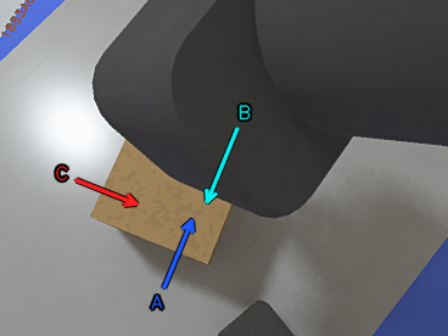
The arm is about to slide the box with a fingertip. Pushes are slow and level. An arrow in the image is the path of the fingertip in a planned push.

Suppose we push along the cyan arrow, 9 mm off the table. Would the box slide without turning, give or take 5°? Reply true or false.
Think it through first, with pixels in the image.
The push goes from [237, 128] to [207, 201].
In the image, it goes mostly down.
The center of mass is at [174, 200]. Projected to the push's height, it's at [177, 206].
The push's line passes right of the center of mass.
Pushing down, right of the center of mass, turns it clockwise.
Answer: false
